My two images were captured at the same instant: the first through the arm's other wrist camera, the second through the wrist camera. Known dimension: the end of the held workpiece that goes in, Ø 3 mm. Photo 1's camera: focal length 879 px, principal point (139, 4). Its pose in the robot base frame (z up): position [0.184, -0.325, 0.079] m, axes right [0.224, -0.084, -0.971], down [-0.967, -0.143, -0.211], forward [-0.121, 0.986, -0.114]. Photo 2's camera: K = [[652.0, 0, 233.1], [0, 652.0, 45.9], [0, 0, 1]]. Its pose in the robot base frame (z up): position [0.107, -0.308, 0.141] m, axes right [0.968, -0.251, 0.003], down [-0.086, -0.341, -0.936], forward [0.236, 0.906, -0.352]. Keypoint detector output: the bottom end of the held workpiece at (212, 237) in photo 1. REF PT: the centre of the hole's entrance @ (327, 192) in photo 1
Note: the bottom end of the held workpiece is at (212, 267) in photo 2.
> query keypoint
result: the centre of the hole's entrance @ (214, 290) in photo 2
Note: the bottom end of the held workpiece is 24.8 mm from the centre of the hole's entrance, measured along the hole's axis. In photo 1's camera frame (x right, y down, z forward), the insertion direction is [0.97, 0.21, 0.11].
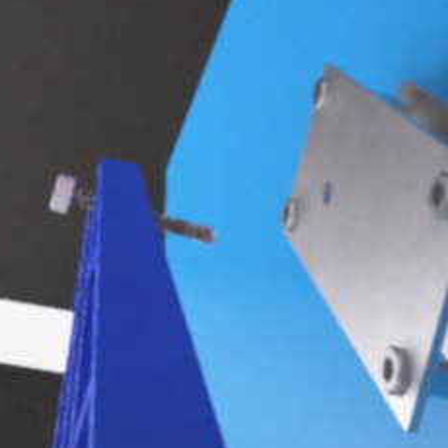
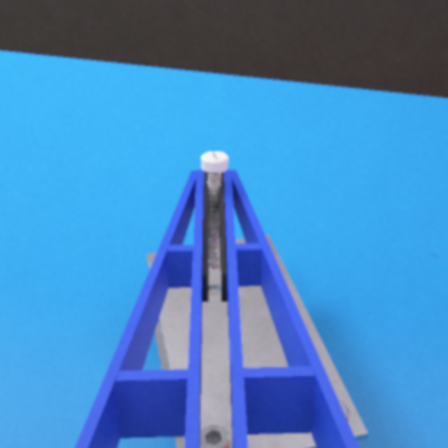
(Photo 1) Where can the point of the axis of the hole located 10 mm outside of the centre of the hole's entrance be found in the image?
(276, 182)
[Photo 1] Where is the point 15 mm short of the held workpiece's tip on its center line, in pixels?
(124, 211)
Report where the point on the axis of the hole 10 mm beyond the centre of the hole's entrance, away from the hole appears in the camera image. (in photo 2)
(213, 259)
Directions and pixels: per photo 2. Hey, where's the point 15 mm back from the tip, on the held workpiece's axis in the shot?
(214, 205)
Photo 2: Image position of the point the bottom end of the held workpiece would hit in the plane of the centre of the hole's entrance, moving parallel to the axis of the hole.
(213, 352)
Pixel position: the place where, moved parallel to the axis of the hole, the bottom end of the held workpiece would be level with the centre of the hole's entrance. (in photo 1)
(356, 264)
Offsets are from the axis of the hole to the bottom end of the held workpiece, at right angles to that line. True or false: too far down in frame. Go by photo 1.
True
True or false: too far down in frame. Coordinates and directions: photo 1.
True
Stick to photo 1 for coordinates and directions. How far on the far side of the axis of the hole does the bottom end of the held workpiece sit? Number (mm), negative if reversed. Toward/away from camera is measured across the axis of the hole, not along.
-18
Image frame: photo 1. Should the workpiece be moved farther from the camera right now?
Yes
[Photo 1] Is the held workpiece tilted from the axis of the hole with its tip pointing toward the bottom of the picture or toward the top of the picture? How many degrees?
Down, 5°
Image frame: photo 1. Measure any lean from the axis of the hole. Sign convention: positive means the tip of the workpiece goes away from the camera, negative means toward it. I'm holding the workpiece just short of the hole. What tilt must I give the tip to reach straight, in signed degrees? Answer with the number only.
6
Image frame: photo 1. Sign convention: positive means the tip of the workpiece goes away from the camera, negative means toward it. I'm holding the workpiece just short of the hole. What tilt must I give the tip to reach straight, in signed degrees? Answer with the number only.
6
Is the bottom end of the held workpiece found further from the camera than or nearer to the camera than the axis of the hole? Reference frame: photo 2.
Nearer
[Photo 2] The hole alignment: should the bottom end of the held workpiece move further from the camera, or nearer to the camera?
Further
